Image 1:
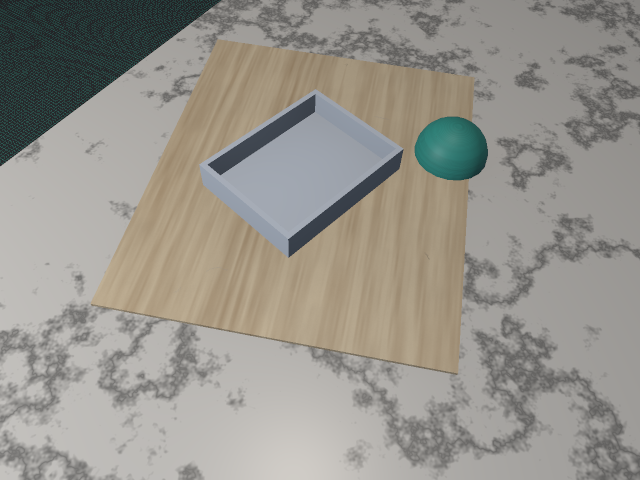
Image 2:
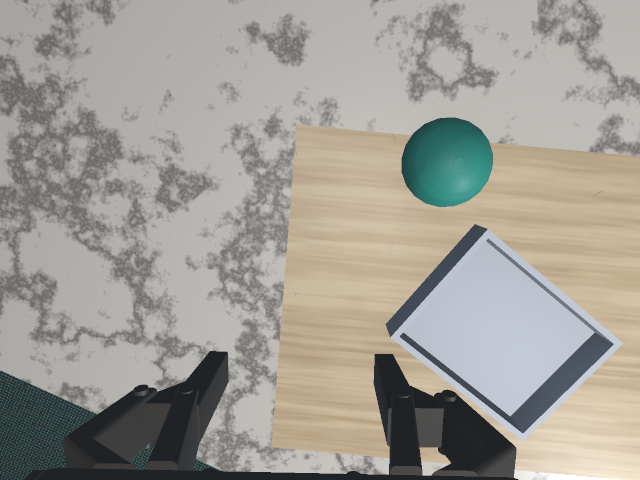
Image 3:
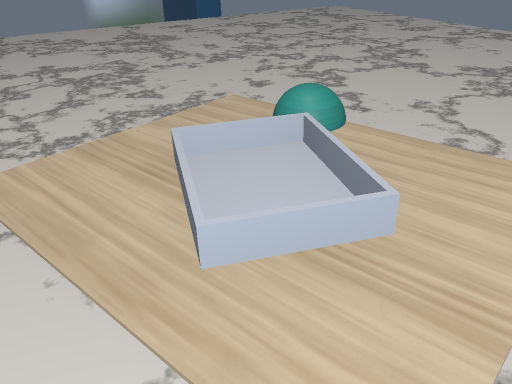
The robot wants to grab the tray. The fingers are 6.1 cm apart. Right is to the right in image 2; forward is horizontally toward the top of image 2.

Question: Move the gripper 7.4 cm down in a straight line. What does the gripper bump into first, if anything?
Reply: Nothing
